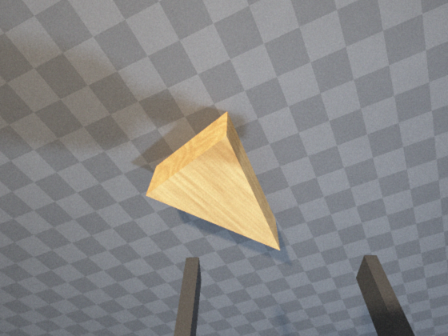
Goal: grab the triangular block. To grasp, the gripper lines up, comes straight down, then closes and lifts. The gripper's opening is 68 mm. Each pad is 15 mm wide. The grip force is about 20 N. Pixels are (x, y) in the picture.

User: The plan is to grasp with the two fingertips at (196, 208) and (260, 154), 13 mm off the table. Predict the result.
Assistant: It's held firmly, and lifts cleanly.
